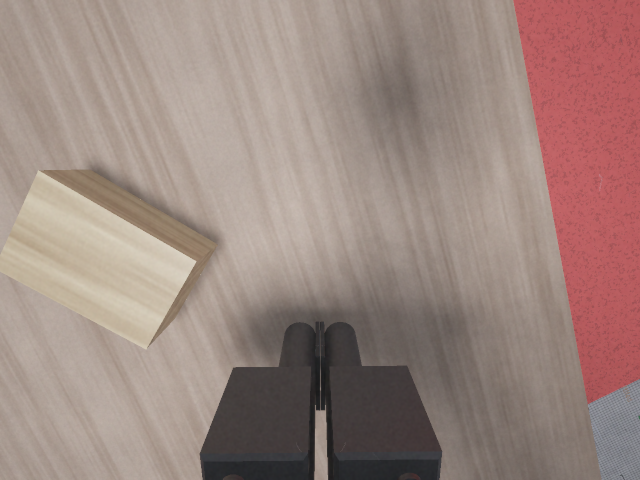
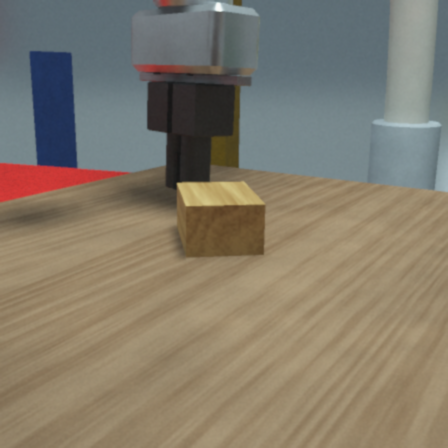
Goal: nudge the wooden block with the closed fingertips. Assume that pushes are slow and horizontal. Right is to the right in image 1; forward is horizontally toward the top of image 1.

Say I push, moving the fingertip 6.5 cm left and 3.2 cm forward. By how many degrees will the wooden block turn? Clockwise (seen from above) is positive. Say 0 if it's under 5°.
0

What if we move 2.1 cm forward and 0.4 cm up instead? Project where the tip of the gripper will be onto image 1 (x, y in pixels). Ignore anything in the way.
(320, 301)

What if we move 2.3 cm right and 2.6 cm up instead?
(389, 383)
